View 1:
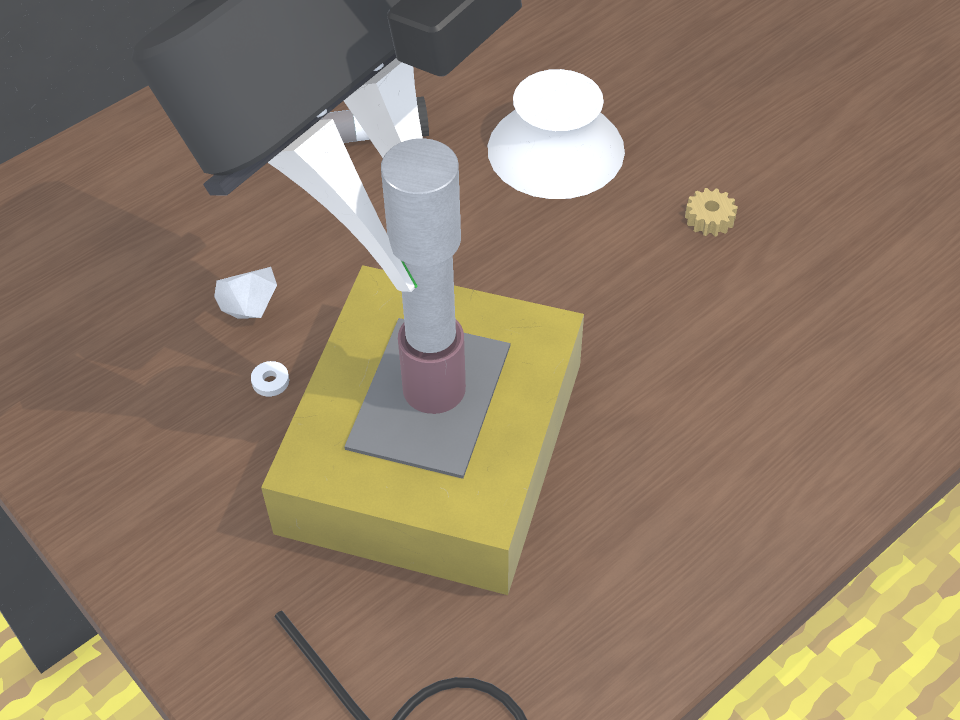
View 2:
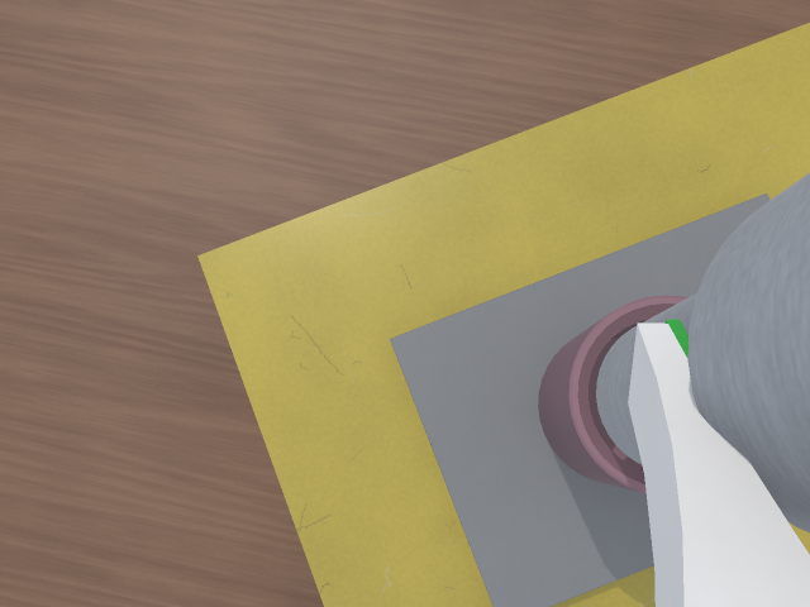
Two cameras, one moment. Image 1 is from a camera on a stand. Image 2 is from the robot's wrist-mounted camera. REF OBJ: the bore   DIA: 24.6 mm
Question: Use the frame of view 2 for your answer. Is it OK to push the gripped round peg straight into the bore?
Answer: Yes. It's lined up and straight, so guide it straight in.
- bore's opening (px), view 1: [430, 336]
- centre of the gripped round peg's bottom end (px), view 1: [430, 332]
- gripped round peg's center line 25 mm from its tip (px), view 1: [428, 298]
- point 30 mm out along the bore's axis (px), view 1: [428, 295]
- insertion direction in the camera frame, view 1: [0.01, 0.60, 0.80]
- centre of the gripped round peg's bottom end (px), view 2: [674, 394]
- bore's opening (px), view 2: [670, 395]
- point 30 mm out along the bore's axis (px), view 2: [733, 383]
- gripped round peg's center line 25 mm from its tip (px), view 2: [725, 385]
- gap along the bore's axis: 2 mm
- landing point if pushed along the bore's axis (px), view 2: [670, 395]
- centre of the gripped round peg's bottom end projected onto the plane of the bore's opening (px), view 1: [430, 335]
